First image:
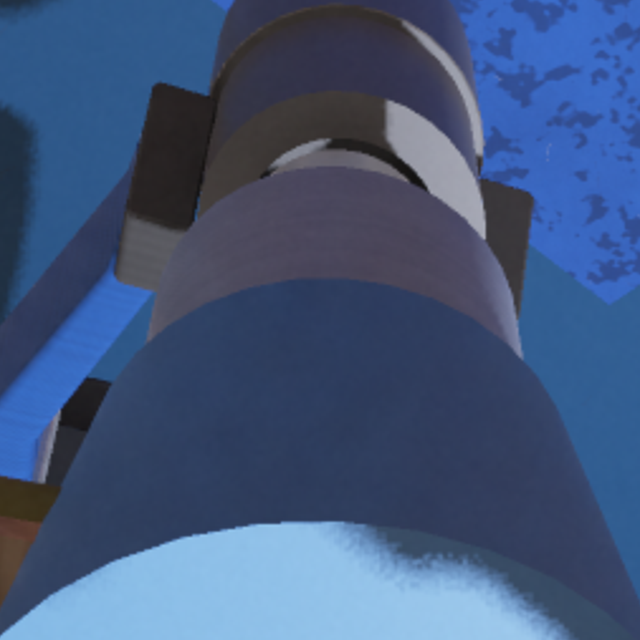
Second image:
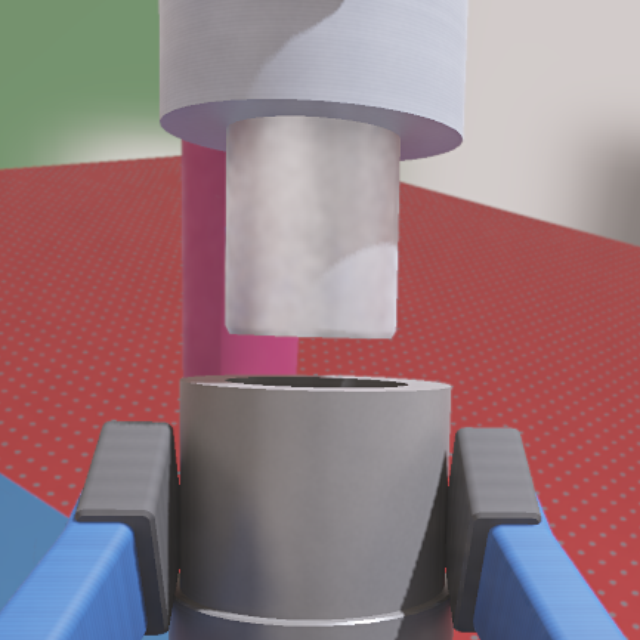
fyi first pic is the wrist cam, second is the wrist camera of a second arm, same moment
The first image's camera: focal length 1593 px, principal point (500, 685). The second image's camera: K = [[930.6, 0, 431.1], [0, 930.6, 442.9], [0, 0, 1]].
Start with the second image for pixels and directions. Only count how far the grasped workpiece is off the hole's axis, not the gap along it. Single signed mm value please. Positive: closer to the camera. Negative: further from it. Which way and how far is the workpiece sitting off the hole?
-2.2
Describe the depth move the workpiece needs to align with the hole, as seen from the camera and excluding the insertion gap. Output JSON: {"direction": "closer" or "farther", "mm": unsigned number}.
{"direction": "closer", "mm": 2.2}
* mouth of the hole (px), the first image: (342, 234)
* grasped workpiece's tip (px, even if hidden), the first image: (339, 237)
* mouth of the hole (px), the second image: (317, 381)
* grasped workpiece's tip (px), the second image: (311, 336)
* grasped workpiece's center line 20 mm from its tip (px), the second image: (313, 191)
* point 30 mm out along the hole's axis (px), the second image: (321, 161)
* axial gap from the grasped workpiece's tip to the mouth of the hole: 6.3 mm
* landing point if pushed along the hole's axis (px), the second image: (310, 380)
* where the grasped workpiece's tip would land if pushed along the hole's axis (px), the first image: (339, 216)
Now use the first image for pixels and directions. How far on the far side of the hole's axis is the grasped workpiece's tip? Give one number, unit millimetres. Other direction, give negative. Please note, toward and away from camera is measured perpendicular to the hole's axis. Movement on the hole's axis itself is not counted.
-2.4
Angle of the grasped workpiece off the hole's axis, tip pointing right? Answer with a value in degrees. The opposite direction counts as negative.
0.0
